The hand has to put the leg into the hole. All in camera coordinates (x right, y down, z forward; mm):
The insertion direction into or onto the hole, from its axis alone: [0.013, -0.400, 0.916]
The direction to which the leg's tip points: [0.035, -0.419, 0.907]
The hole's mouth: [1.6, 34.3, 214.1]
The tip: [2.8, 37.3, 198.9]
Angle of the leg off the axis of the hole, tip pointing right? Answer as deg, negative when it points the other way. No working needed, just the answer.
1
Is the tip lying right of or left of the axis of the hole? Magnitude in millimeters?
1 mm right
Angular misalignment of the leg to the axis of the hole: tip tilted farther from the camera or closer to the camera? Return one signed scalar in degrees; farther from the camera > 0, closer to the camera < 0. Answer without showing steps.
-1
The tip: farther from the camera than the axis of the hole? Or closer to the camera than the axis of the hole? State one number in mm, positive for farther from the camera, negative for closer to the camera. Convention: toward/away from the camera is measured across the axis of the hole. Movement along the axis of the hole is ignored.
-3
